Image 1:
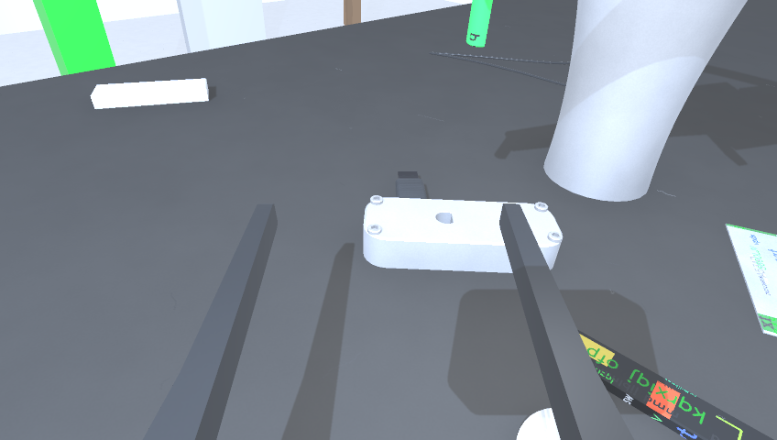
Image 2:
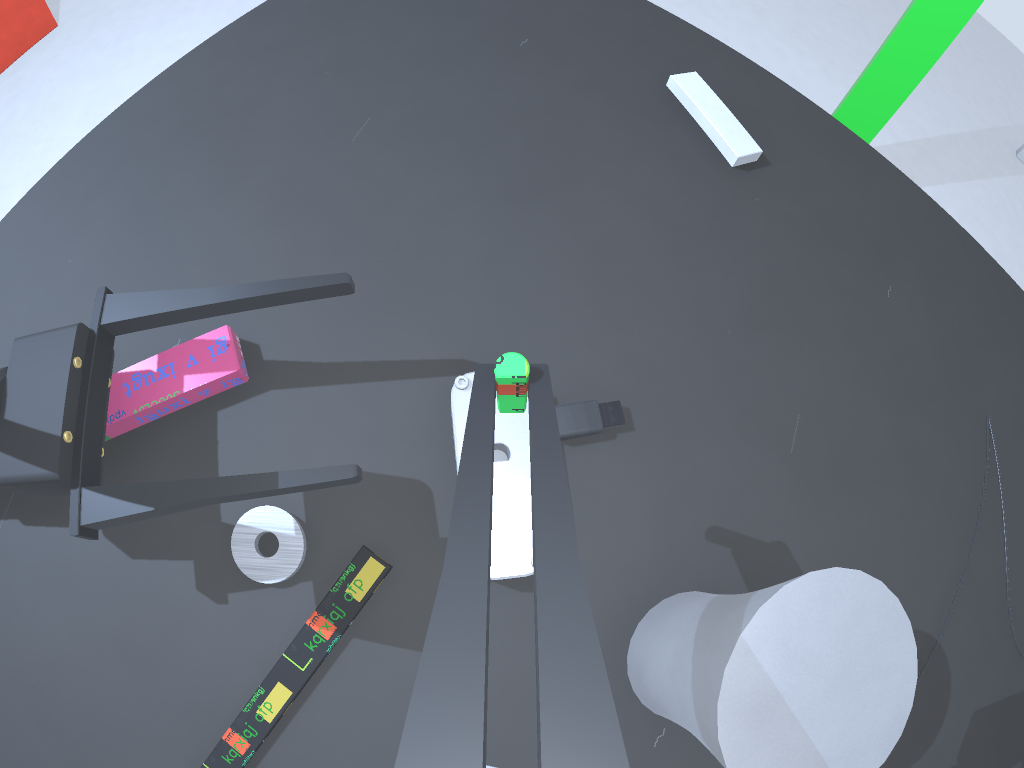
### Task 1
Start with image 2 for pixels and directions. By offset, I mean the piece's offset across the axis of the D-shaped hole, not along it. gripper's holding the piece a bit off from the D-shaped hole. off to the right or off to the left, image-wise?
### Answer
to the left

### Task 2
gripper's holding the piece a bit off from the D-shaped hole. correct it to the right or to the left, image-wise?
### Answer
to the right

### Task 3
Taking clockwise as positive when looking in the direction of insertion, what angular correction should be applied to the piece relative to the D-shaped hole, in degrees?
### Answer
-7°

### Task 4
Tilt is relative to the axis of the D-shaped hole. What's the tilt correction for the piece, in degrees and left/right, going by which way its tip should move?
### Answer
6° left

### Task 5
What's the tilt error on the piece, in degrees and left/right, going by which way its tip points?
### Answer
6° right

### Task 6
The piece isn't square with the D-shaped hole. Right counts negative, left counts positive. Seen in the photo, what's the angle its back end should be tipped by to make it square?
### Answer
-6°

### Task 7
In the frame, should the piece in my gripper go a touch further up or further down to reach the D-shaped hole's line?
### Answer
up
